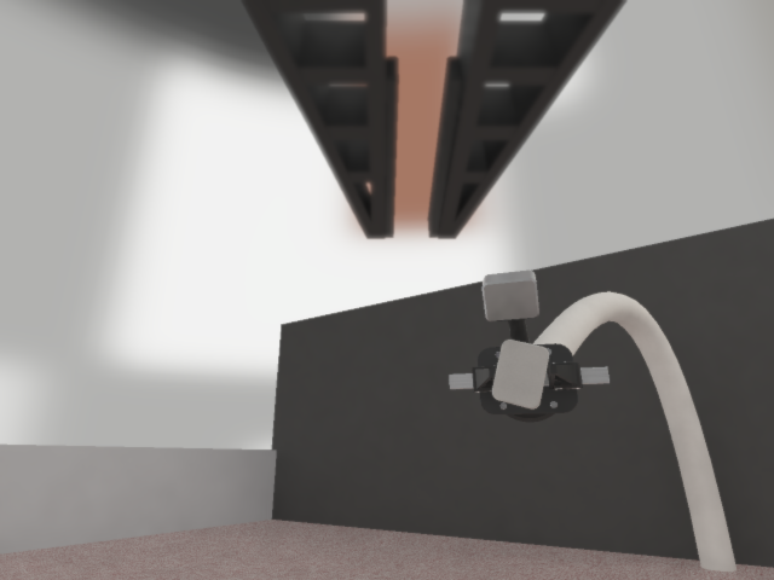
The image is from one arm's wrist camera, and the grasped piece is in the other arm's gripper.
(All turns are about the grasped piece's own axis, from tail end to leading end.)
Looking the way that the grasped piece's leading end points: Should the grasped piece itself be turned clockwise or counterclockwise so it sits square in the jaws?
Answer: Clockwise
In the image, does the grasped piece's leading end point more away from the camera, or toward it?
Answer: Toward
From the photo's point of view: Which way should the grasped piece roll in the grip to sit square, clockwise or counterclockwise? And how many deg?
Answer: Counterclockwise, 17 deg
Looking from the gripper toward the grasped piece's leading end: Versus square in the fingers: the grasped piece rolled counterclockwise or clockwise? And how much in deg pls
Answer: Counterclockwise, 17 deg
